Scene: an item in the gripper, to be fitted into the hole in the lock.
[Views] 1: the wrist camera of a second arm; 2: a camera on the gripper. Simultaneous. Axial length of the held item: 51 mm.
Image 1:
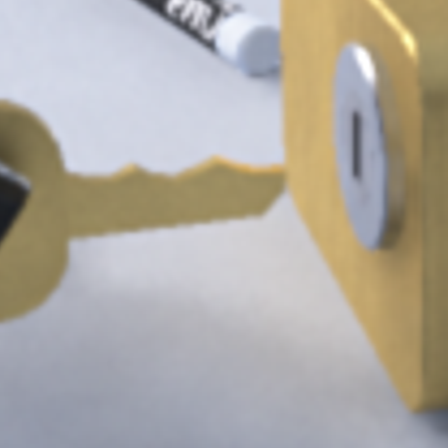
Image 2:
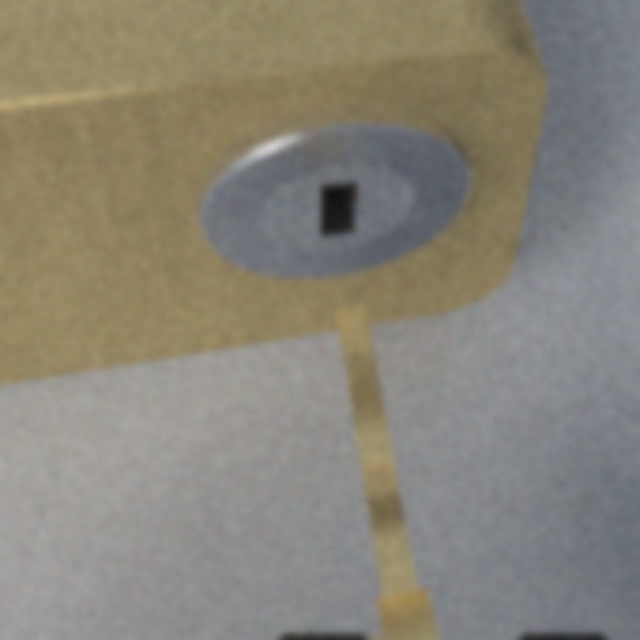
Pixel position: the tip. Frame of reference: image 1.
(283, 177)

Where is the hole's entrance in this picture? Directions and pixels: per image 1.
(357, 146)

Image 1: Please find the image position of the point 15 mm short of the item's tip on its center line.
(158, 191)

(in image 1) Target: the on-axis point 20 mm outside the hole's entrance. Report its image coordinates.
(191, 165)

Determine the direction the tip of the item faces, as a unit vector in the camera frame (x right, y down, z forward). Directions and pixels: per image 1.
[0.96, -0.07, 0.29]

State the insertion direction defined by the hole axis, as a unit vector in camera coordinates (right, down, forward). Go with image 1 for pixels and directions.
[0.96, -0.07, 0.28]

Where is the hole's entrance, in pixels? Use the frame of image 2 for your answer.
(338, 209)

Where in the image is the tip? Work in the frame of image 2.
(351, 313)

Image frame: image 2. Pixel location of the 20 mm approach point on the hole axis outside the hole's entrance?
(373, 416)

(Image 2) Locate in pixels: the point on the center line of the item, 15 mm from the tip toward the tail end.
(379, 478)

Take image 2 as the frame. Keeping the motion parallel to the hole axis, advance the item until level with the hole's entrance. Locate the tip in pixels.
(336, 226)

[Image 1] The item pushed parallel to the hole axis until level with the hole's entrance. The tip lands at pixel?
(357, 168)

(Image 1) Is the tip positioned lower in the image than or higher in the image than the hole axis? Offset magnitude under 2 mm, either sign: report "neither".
lower

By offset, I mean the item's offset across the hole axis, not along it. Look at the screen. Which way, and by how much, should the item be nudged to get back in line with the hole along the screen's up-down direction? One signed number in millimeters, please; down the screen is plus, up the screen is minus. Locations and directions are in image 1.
-2.6 mm

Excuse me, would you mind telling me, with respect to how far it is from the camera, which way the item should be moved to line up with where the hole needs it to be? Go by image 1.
Nearer the camera

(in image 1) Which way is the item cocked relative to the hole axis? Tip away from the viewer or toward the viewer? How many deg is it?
0°
